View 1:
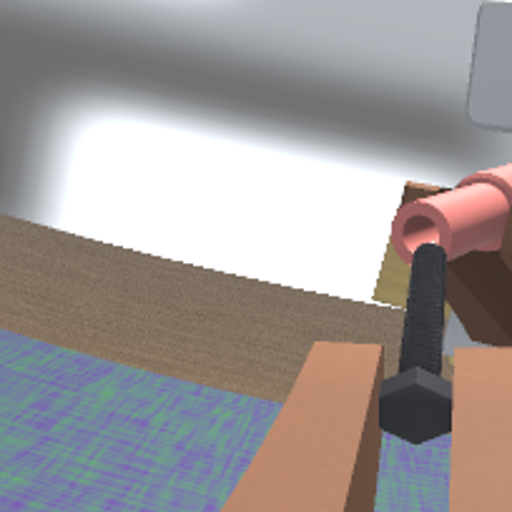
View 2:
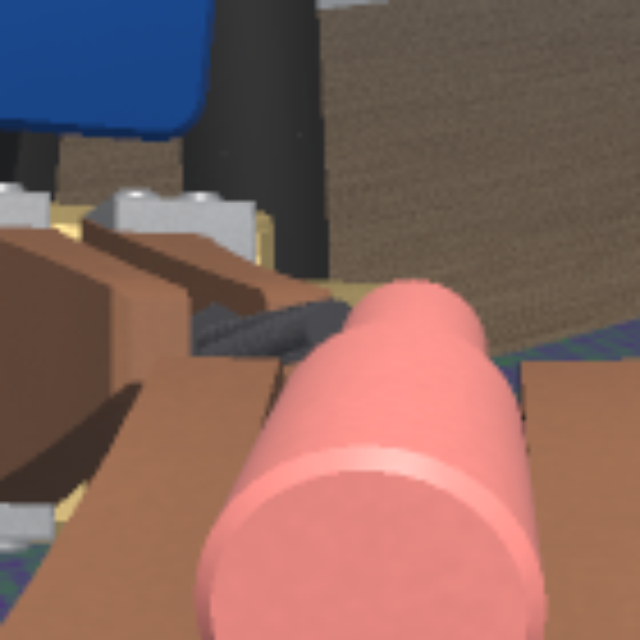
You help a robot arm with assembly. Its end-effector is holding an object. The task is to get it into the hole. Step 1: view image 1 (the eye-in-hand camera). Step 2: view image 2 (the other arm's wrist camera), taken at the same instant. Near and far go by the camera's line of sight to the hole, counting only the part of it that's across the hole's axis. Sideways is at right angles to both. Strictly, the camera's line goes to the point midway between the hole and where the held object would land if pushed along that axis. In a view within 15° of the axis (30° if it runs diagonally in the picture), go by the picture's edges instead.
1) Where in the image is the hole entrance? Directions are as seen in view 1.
x=420, y=235
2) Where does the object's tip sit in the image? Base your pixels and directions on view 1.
x=429, y=256
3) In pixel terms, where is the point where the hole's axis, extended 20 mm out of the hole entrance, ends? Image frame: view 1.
x=329, y=267
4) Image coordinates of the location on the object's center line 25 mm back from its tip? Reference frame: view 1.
x=417, y=395
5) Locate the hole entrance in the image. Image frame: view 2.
x=412, y=351
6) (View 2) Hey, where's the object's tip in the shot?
x=333, y=327
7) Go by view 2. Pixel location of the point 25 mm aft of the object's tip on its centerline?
x=221, y=347
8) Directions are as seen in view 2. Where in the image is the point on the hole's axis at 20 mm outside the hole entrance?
x=423, y=290
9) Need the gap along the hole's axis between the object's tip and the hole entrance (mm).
7 mm
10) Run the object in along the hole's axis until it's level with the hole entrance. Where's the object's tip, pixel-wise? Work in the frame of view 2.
x=322, y=353
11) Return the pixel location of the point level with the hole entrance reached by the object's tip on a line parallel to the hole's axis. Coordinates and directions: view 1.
x=458, y=244
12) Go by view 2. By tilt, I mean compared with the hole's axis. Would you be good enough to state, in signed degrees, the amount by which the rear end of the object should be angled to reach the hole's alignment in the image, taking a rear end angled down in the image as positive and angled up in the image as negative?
-15°
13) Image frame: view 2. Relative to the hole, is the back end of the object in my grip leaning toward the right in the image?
No
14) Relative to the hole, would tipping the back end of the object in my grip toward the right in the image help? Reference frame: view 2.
Yes
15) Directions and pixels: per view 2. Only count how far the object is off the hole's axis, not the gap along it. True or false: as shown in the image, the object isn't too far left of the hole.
False
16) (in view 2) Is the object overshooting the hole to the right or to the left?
left
